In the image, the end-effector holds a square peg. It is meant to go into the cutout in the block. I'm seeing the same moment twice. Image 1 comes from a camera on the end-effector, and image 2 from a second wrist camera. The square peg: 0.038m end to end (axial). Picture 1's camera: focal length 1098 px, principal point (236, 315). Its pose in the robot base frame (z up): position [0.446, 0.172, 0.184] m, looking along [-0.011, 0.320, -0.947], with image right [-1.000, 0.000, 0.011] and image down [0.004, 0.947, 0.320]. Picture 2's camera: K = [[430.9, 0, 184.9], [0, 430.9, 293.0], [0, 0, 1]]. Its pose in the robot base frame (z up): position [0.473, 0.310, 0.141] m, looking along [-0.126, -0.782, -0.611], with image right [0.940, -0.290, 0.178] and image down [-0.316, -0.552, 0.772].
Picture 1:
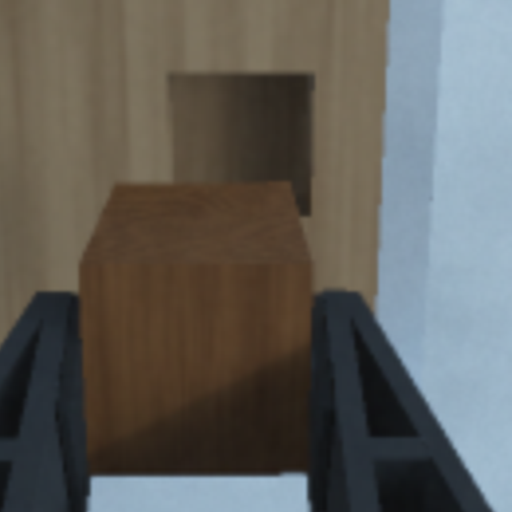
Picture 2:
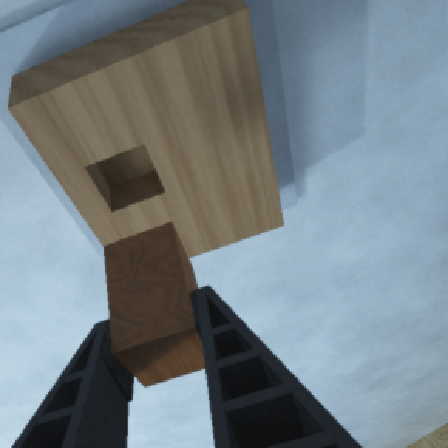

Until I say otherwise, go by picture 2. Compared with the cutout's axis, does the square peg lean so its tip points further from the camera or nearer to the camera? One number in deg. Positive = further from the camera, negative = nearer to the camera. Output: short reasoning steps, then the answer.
If it were straight, the square peg would be seen about 47° from end-on
It's seen about 47° from end-on
Its rear end leans 47 - 47 = 0°
=> 0
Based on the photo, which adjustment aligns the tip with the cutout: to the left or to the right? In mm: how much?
Left, 3.7 mm
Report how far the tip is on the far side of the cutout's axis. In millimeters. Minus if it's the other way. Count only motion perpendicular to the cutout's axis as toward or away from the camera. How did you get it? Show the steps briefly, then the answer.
Tip at (150, 256), cutout at (126, 180)
Gap along the axis ≈ 51.5 mm
Pushed straight in, it lands at (133, 162)
Its miss has a component of 16.8 px nearer to the camera
Scale that way ≈ 2.13 px/mm
Offset = 16.8 / 2.13 = 7.9 mm
=> -7.9
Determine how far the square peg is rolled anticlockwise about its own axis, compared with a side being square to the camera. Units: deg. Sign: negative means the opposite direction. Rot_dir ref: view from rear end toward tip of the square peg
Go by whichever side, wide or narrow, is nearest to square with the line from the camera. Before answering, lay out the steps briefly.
Across its tip, its midline runs from (118, 268) to (183, 245)
Square to the camera, that would run from (115, 262) to (184, 251)
So it's rolled about 14° anticlockwise
=> 14
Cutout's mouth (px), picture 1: (240, 146)
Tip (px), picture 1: (203, 266)
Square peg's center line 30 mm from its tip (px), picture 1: (198, 345)
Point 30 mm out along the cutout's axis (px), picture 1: (243, 181)
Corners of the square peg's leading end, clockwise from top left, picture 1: (115, 182), (290, 182), (287, 345), (121, 346)
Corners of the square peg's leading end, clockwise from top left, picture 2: (103, 246), (171, 221), (192, 266), (131, 287)
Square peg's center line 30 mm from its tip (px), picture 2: (164, 334)
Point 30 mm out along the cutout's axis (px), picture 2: (134, 230)
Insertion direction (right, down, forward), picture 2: [-0.18, -0.77, 0.61]
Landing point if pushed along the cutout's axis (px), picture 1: (208, 184)
